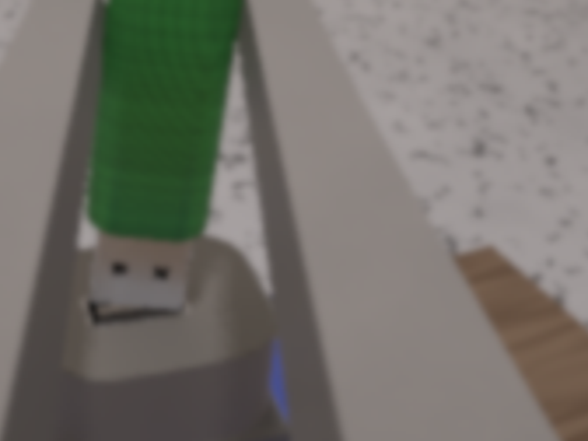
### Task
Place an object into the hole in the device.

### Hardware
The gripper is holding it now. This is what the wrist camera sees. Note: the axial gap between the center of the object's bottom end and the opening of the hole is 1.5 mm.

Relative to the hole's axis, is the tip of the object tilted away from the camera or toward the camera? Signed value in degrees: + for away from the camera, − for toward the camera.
-1.3

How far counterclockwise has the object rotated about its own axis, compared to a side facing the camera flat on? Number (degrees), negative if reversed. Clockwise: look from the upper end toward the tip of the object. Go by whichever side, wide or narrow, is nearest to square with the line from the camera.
+3.1

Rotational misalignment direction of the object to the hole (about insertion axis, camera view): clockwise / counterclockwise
clockwise

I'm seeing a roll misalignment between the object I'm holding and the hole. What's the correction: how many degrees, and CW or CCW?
15.8° CCW
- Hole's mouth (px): (135, 304)
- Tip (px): (136, 295)
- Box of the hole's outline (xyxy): [84, 284, 186, 325]
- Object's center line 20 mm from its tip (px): (153, 164)
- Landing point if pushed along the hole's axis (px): (135, 304)
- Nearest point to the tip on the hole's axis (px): (135, 295)
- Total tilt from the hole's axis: 4.5°
